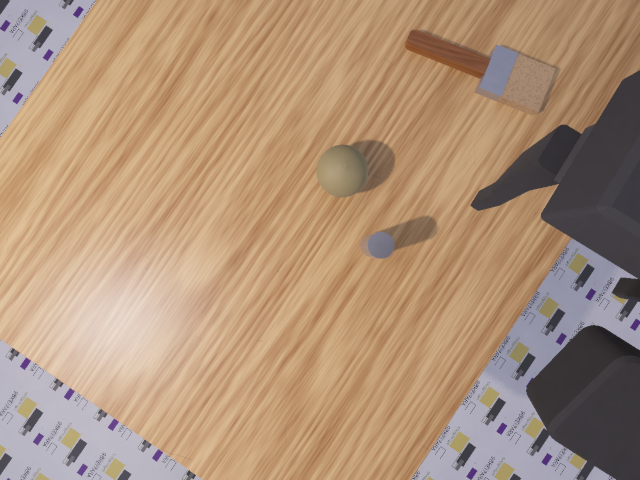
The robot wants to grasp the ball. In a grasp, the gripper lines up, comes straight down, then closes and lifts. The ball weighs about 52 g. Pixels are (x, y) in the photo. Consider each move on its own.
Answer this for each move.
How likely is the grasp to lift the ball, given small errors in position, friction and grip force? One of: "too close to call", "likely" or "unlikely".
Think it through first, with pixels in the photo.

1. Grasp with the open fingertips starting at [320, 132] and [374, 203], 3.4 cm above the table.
Way in: clear.
The fingers overlap it by 2.1 cm from their tips.
Width at the pads: 5.2 cm
Once gripped, the pads press on it about 15° from head-on.
Weight: about 52 g
Center of mass: [342, 171], 0.6 cm horizontally from the middle of where it's gripped
The pads can hold that.
Answer: likely

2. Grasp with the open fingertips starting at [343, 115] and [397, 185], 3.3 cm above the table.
Way in: clear.
Between the pads: nothing. They close 0.3 cm to the side of it.
Answer: unlikely

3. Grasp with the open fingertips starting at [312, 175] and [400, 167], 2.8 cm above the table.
Way in: clear.
The fingers overlap it by 2.7 cm from their tips.
Width at the pads: 5.4 cm
Once gripped, the pads press on it head-on.
Weight: about 52 g
Center of mass: [342, 171], 0.2 cm horizontally from the middle of where it's gripped
The pads can hold that.
Answer: likely

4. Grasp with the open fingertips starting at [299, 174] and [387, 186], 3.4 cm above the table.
Way in: clear.
The fingers overlap it by 2.1 cm from their tips.
Width at the pads: 5.1 cm
Once gripped, the pads press on it about 20° from head-on.
Weight: about 52 g
Center of mass: [342, 171], 1.0 cm horizontally from the middle of where it's gripped
The pads can hold that.
Answer: likely

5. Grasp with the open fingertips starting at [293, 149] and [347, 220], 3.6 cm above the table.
Way in: clear.
The fingers overlap it by 0.8 cm from their tips.
They meet a corner or a slope.
That's too steep for friction to hold.
Answer: unlikely
